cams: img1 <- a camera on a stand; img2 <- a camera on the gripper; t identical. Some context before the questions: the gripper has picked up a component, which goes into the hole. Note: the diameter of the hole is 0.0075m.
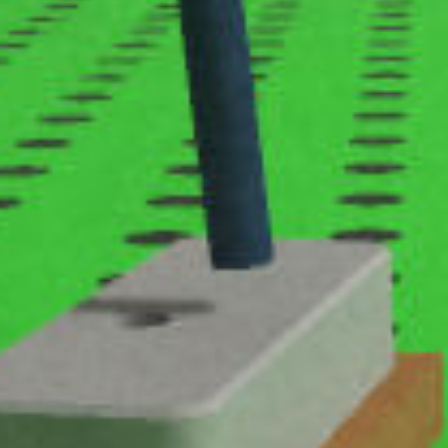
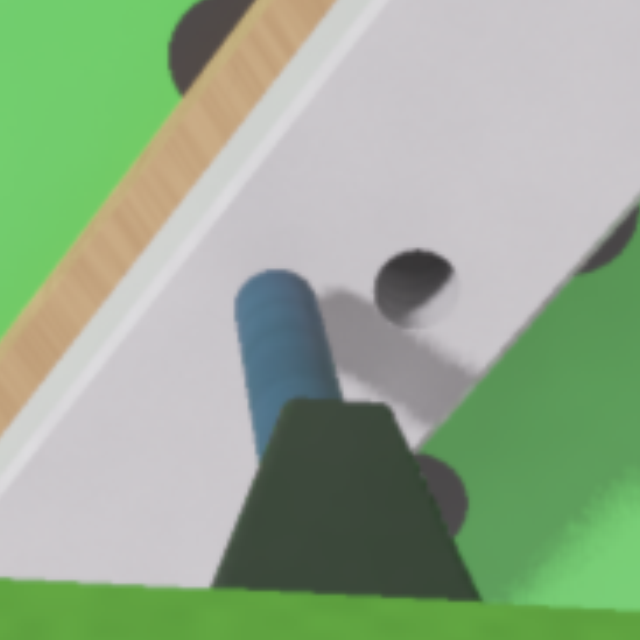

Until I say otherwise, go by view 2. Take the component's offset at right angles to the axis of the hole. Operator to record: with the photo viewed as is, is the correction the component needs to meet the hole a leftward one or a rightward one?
Rightward
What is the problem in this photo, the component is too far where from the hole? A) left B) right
A
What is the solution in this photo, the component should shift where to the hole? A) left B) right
B
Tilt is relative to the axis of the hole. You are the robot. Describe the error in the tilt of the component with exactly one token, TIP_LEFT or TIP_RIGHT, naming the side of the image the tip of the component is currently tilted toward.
TIP_LEFT
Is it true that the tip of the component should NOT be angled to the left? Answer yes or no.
yes
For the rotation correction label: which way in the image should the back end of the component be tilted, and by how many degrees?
Left, 6°
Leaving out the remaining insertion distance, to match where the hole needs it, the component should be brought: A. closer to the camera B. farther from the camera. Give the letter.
B
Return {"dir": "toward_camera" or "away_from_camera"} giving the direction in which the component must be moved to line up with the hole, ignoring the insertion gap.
{"dir": "away_from_camera"}
